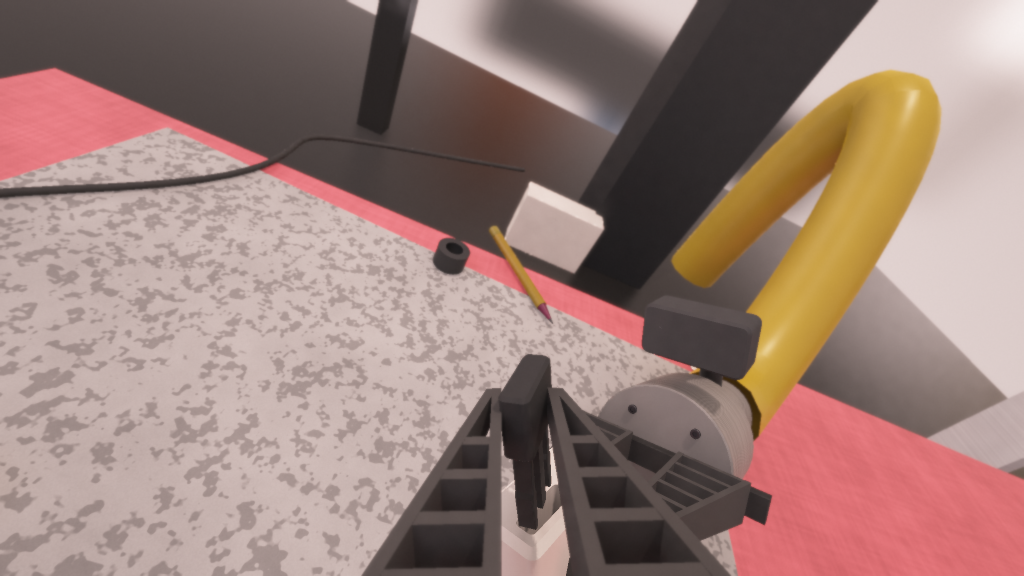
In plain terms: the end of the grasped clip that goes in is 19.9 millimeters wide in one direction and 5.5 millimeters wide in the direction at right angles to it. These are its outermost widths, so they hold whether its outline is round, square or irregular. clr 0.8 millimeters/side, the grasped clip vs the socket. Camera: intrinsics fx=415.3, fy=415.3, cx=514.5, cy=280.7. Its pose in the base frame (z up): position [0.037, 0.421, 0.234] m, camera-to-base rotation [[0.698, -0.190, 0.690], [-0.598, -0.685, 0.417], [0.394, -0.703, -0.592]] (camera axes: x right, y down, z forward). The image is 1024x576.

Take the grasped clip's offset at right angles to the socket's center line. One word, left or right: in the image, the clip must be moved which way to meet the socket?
right

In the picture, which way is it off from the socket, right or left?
left

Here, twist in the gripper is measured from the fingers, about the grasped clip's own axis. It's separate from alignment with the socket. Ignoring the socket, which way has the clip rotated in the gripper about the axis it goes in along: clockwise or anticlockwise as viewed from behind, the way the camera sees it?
clockwise

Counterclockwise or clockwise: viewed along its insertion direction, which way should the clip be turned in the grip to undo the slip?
It should be turned counterclockwise in the grip.

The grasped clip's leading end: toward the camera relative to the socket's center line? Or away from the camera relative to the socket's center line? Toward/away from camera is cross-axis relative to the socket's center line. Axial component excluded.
Toward

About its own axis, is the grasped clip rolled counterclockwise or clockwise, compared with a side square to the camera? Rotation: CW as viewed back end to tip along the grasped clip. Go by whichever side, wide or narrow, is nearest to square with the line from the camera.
Clockwise

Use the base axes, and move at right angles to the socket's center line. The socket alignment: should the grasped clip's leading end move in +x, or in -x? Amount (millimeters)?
+x, 3 mm

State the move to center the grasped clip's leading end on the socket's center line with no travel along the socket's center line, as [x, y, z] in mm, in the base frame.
[2.7, -1.2, 0.8]

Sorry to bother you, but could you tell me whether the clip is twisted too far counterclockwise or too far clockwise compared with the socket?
Counterclockwise

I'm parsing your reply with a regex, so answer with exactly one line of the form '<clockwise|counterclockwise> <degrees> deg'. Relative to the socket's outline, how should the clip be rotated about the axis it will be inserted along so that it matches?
clockwise 21 deg

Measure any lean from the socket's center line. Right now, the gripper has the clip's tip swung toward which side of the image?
Right

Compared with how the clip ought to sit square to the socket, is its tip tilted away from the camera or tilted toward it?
Away from the camera

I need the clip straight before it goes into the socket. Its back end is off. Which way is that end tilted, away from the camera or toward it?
Toward the camera.

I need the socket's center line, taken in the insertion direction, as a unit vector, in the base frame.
[0.00, -0.54, -0.84]
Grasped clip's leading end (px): (536, 502)
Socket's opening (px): (544, 507)
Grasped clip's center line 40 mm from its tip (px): (527, 390)
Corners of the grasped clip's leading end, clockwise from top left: (535, 479), (551, 482), (536, 530), (518, 525)
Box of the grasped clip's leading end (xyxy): [518, 479, 551, 530]
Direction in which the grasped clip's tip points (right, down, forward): [0.08, 0.94, 0.32]
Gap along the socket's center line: 3 mm
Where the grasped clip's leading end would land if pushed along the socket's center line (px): (535, 510)
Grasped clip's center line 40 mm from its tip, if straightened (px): (538, 385)
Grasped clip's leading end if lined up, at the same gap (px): (545, 500)
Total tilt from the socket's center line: 6°
